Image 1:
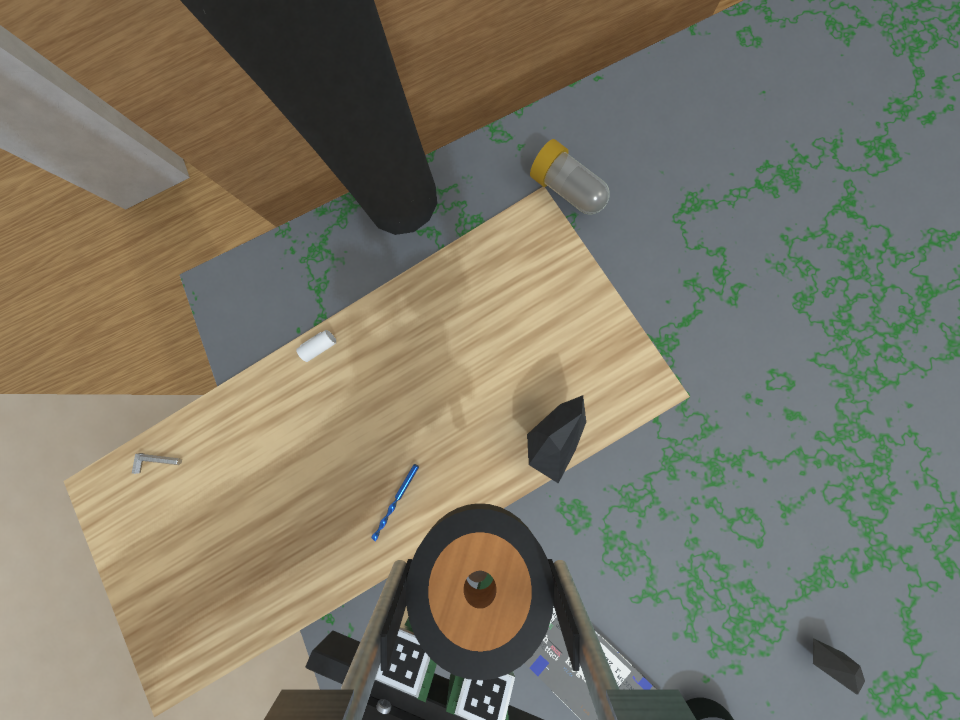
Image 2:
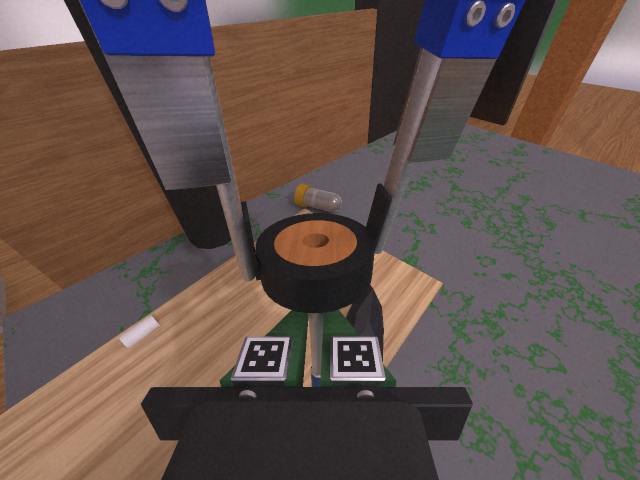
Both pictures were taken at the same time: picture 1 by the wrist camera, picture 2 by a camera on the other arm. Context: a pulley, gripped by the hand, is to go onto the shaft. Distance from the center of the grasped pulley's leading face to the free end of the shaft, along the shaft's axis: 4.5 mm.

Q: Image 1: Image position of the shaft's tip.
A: [477, 570]
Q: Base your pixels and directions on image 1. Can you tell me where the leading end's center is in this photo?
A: [480, 572]
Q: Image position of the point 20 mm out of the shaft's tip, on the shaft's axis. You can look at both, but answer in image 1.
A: [476, 589]
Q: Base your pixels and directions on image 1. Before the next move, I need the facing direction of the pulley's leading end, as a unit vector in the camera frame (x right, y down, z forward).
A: [0.00, 0.28, 0.96]
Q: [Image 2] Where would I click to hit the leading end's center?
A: [317, 272]
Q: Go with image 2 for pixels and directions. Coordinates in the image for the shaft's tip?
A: [315, 281]
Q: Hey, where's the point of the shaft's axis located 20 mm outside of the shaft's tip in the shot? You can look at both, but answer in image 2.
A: [313, 243]
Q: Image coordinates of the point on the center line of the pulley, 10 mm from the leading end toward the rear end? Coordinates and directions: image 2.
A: [316, 253]
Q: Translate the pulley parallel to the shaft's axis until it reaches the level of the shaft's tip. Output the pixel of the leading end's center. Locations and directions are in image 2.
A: [317, 280]
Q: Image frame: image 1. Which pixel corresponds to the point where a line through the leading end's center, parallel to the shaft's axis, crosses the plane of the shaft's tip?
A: [480, 569]
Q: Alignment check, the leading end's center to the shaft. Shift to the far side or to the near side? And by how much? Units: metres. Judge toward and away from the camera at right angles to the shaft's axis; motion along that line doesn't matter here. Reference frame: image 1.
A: Far side, 0.0004 m
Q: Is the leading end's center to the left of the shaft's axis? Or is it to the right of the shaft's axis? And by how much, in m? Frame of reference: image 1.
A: Right, 0.0010 m
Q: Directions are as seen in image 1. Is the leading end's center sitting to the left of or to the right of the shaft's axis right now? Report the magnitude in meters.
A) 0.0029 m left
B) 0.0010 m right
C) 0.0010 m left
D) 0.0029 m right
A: B
